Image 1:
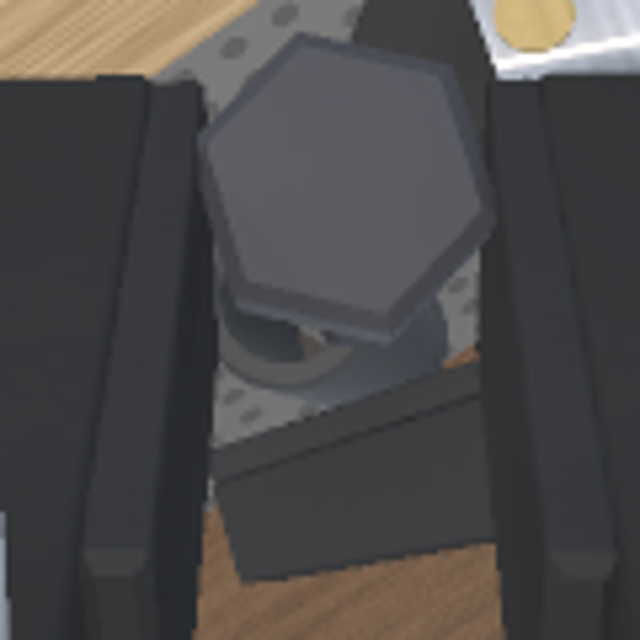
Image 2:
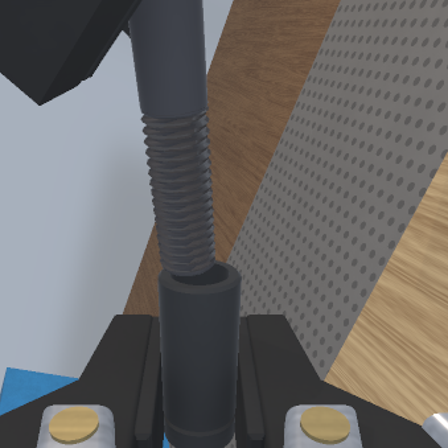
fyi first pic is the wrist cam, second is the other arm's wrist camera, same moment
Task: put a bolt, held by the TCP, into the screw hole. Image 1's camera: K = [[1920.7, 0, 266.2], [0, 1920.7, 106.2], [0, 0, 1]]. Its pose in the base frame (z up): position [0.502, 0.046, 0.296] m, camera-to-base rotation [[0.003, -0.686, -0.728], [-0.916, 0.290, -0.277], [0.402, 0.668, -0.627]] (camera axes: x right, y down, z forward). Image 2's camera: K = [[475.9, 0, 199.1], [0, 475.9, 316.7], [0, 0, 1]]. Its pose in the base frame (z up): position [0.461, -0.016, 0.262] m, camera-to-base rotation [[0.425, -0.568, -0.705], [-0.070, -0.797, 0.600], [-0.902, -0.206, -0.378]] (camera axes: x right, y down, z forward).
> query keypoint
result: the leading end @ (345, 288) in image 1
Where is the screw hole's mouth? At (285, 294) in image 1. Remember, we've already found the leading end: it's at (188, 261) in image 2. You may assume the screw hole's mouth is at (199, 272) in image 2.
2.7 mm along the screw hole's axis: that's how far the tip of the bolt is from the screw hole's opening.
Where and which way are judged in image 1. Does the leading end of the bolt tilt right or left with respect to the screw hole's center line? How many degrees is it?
11° left
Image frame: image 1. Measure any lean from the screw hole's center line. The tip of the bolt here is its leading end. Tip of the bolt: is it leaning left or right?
Left.
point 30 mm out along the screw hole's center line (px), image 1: (93, 196)
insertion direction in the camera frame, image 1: [0.24, 0.21, 0.95]
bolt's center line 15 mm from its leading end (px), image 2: (174, 114)
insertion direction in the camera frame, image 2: [0.00, 0.88, 0.47]
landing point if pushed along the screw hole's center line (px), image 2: (188, 285)
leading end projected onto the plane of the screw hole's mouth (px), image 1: (355, 294)
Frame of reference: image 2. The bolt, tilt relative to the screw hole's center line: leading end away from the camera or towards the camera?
away
